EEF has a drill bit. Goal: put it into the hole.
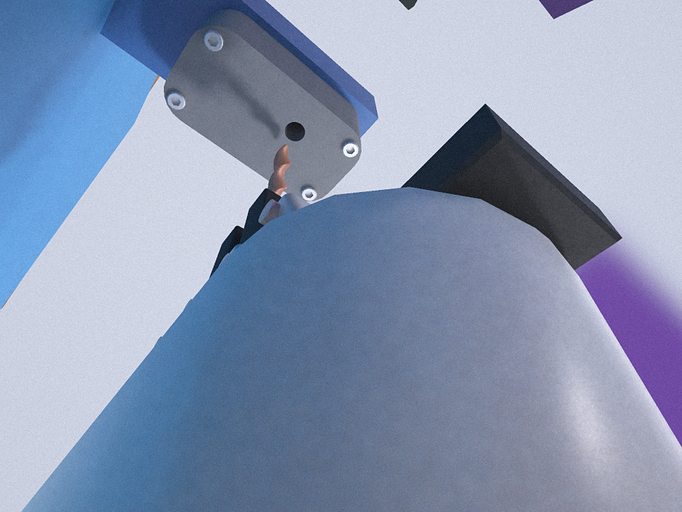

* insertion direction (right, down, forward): [-0.02, -0.63, 0.78]
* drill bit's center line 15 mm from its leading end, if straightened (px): (280, 174)

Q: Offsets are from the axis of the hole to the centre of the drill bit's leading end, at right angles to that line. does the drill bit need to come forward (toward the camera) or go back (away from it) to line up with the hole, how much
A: forward, 4.5 mm

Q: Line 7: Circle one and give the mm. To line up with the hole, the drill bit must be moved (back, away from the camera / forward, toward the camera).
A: Forward, toward the camera, 4.5 mm

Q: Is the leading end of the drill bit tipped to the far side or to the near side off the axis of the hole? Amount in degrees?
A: 1° to the near side
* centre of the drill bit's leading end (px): (284, 151)
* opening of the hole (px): (294, 131)
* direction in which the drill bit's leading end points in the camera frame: [0.00, -0.65, 0.76]
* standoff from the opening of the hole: 6.6 mm
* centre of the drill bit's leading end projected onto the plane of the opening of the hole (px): (286, 142)

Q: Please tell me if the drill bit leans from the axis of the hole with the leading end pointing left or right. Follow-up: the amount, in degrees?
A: 1° right
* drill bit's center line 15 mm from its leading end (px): (279, 175)
